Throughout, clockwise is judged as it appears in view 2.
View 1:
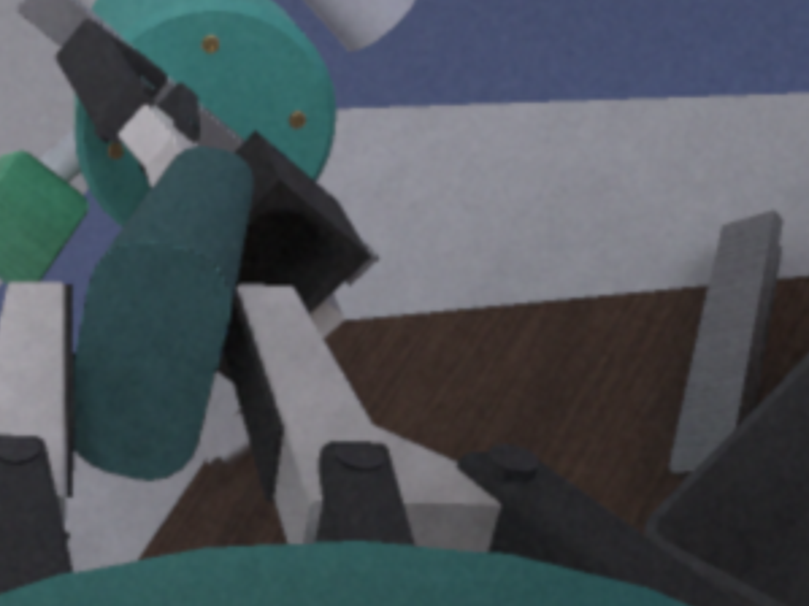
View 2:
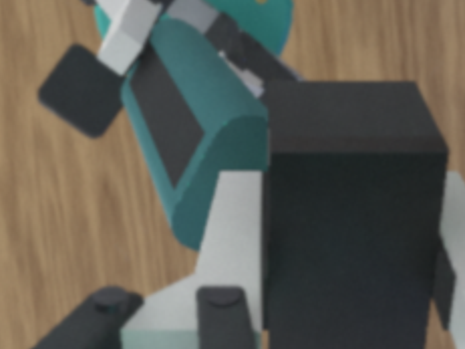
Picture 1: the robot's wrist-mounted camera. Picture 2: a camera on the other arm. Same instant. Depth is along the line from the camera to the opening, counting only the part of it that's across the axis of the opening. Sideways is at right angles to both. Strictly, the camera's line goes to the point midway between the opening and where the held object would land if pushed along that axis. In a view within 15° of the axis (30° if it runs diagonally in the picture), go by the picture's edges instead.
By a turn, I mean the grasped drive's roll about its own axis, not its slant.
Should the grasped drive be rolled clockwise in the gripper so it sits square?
yes
